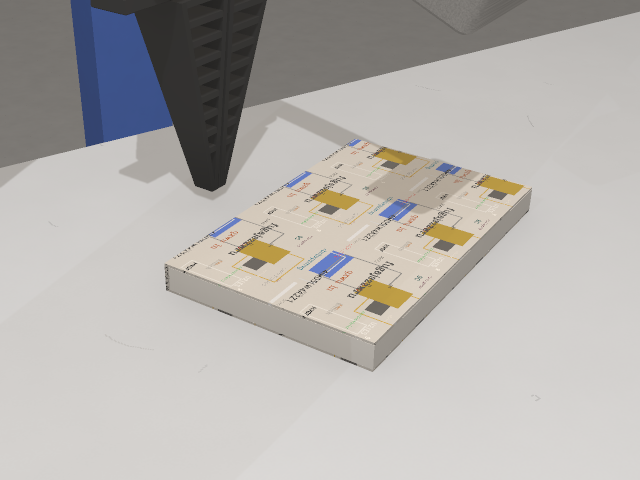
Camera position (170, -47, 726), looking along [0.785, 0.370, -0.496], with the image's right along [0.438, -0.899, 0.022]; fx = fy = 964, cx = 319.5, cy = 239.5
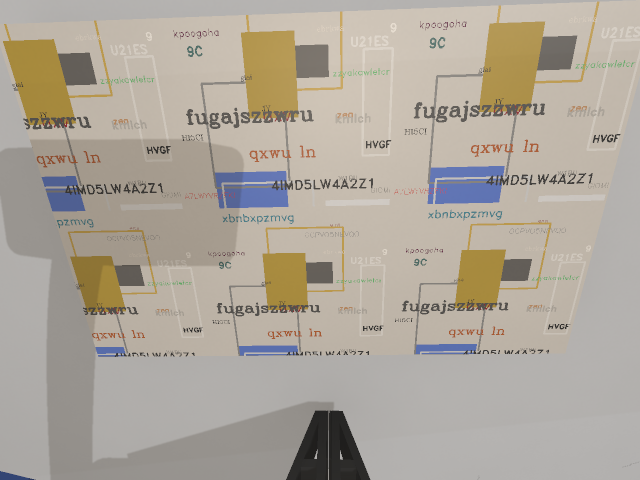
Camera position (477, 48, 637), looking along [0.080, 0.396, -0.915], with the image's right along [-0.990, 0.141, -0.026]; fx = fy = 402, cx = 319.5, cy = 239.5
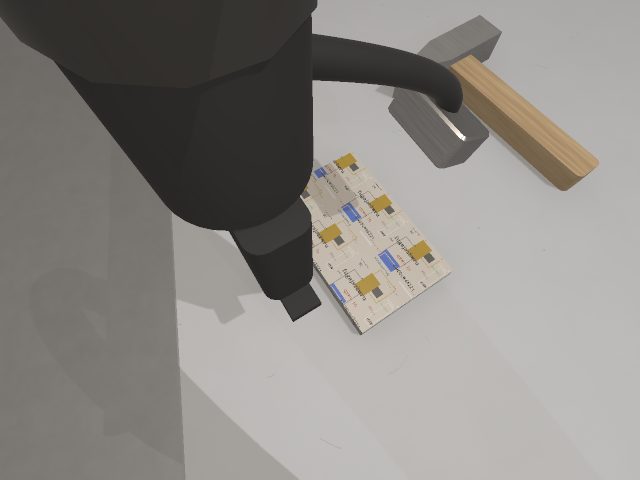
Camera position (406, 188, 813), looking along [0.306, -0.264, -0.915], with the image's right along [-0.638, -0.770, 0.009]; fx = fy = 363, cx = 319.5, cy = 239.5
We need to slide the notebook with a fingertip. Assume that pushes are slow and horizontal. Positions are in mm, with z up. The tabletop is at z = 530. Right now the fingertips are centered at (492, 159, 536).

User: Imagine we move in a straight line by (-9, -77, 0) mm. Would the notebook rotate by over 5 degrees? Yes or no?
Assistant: No
